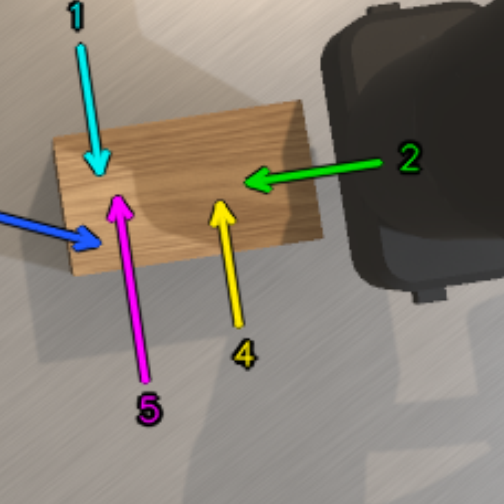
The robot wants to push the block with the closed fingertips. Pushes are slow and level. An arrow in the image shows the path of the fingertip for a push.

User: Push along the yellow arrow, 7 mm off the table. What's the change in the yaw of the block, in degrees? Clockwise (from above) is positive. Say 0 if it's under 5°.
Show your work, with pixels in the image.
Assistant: The push goes from (238, 324) to (220, 204).
In the image, it goes mostly up.
The center of mass is at (178, 191). Projected to the push's height, it's at (172, 194).
The push's line passes right of the center of mass.
Pushing up, right of the center of mass, turns it counterclockwise.
Answer: -40
